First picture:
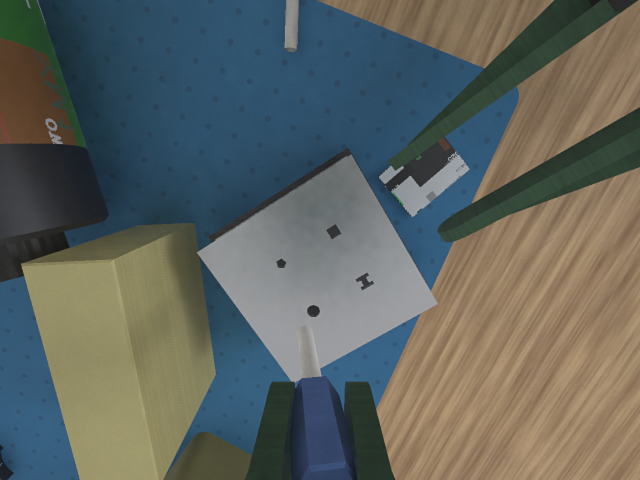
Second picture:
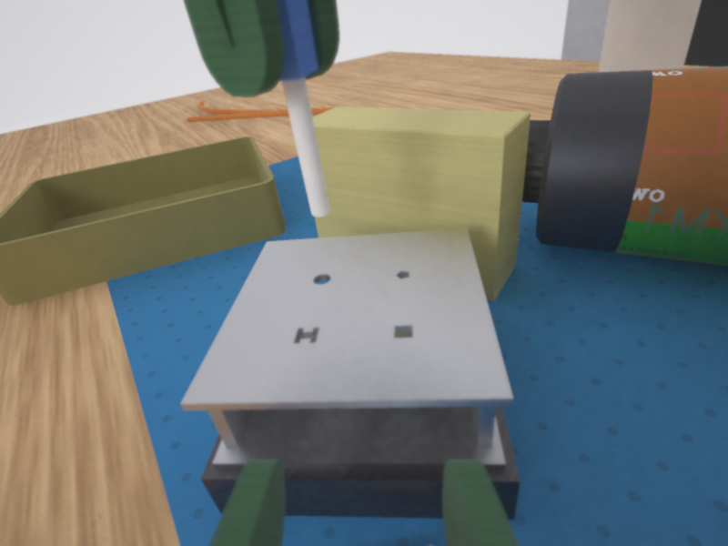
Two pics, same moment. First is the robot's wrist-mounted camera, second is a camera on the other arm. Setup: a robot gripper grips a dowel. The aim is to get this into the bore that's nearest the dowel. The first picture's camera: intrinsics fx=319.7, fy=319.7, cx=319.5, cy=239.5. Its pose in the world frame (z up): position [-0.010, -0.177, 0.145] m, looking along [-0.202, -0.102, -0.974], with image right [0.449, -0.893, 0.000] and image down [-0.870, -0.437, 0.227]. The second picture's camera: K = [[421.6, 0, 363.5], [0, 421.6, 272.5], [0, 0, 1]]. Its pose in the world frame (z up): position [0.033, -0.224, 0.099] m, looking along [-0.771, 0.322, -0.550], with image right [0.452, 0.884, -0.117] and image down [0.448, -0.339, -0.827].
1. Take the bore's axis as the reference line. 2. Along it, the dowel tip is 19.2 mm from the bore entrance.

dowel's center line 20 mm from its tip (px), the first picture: [310, 366]

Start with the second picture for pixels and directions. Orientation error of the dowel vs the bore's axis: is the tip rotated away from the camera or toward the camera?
away

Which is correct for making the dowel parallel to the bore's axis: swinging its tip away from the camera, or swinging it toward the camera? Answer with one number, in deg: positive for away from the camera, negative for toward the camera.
-8
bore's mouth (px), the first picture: [313, 311]
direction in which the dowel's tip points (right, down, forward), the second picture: [0.11, 0.74, 0.66]
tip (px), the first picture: [305, 332]

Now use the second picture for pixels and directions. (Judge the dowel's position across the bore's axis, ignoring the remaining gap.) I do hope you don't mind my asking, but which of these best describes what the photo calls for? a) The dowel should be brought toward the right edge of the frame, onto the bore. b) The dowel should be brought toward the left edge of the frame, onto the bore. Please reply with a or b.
b

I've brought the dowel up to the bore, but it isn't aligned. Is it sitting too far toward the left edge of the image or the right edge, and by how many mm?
The right edge, 3.0 mm
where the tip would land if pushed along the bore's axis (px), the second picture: [333, 277]
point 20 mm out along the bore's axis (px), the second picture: [307, 210]

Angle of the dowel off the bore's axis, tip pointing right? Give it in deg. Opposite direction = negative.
1
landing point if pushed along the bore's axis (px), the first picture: [307, 305]
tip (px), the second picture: [320, 211]
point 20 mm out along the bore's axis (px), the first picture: [312, 340]
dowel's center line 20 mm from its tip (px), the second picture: [304, 131]
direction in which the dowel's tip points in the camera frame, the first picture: [-0.11, -0.14, 0.98]
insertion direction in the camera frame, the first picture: [0.00, -0.23, 0.97]
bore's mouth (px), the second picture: [322, 279]
